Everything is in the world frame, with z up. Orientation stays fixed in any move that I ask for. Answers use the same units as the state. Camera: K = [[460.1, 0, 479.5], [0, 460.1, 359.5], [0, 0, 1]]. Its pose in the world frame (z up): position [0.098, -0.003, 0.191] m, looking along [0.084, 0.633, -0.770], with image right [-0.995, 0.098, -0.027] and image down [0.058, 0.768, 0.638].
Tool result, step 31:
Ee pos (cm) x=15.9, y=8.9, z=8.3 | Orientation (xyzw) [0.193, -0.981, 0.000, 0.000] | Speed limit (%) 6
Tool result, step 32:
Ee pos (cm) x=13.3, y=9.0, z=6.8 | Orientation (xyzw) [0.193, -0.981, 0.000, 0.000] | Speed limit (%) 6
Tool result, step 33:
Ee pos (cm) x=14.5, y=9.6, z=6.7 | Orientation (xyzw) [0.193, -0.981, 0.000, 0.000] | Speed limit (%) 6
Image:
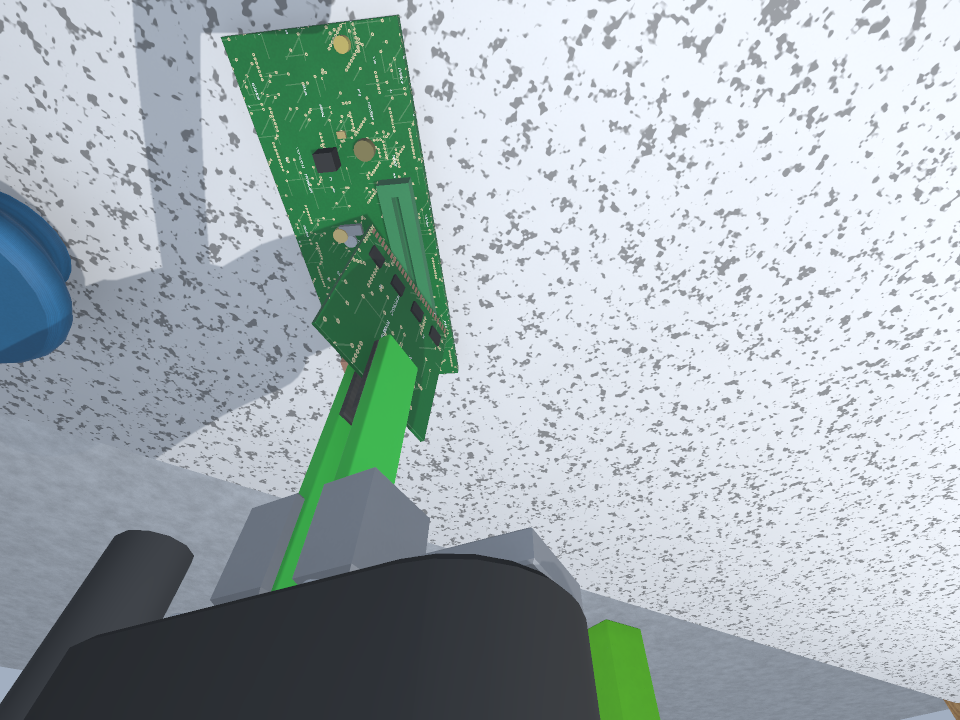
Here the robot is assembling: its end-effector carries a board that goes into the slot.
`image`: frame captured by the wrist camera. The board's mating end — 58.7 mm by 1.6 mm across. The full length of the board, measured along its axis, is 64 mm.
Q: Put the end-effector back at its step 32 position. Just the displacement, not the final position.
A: x=-1.2, y=-0.6, z=0.1
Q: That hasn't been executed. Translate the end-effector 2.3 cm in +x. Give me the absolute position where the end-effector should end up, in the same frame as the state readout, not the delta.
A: x=16.8, y=9.6, z=6.7
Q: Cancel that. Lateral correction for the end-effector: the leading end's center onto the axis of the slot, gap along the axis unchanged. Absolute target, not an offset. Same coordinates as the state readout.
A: x=14.6, y=9.1, z=6.7
